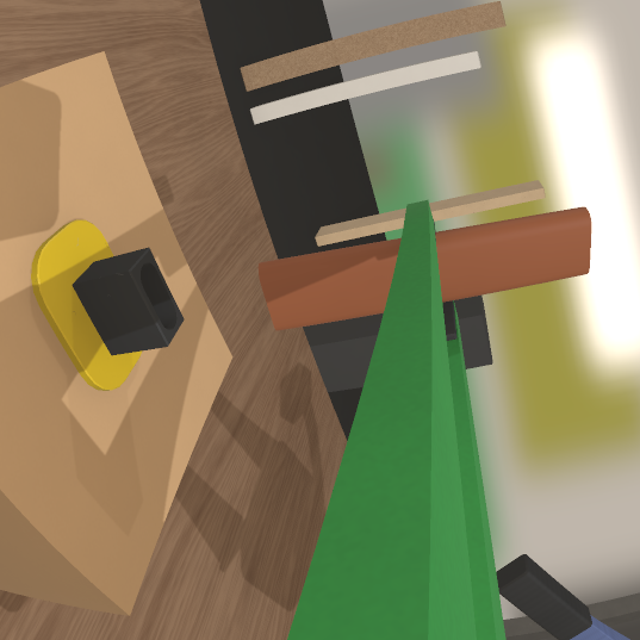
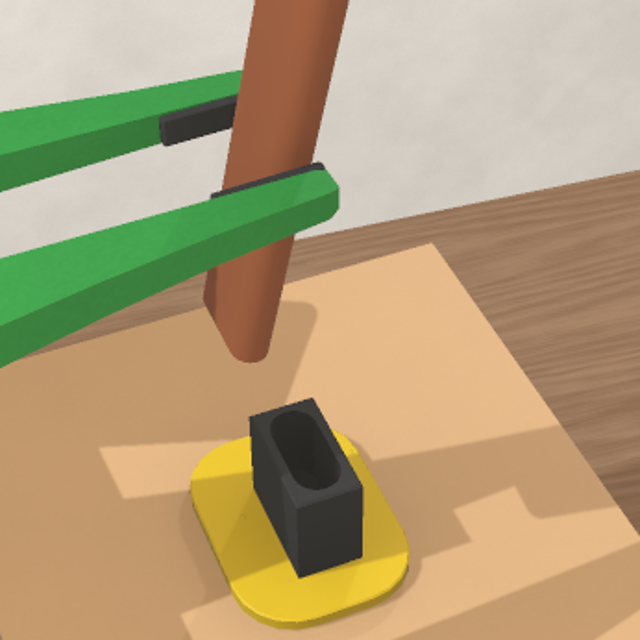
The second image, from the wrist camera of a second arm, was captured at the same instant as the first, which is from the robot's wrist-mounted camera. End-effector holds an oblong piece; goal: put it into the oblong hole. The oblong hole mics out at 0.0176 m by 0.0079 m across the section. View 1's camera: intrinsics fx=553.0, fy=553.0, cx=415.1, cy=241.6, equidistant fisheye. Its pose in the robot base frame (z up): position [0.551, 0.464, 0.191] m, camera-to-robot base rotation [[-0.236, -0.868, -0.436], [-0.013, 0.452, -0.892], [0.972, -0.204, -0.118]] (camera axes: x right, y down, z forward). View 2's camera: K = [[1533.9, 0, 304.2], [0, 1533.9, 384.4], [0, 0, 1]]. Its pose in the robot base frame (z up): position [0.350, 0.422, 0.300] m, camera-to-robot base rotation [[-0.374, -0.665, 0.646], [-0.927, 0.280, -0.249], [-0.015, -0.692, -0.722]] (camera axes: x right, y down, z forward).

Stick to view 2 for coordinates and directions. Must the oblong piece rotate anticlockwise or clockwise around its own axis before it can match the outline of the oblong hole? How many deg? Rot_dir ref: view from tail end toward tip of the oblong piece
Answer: 3 degrees clockwise
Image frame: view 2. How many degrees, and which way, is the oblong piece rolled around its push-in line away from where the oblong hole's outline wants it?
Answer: 3° counterclockwise.
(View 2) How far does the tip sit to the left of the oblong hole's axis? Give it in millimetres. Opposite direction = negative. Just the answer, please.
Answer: 10
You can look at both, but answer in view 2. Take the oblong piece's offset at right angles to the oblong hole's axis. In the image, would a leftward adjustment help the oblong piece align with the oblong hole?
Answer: No
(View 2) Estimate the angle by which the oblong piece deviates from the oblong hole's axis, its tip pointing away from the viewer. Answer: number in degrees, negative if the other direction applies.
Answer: 3
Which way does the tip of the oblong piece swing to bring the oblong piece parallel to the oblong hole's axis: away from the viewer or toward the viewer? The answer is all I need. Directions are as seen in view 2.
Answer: Toward
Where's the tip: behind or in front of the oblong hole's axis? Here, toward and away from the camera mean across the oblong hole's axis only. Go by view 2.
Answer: In front
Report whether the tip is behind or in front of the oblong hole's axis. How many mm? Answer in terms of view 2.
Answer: 3 mm in front
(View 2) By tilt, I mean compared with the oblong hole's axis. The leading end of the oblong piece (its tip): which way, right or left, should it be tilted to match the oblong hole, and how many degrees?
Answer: Right, 11°
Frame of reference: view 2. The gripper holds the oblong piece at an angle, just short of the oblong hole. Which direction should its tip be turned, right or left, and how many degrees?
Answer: Right, 11 degrees
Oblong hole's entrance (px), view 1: x=159, y=296
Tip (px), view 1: x=268, y=297
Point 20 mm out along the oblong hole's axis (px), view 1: x=231, y=281
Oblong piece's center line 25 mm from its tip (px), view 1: x=391, y=276
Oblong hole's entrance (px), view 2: x=304, y=449
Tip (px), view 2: x=235, y=323
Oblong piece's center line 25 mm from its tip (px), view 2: x=261, y=194
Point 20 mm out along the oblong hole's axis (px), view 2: x=302, y=361
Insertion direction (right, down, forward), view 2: [0.02, 0.69, 0.72]
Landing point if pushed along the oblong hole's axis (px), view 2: x=244, y=468
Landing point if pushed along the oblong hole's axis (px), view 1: x=141, y=321
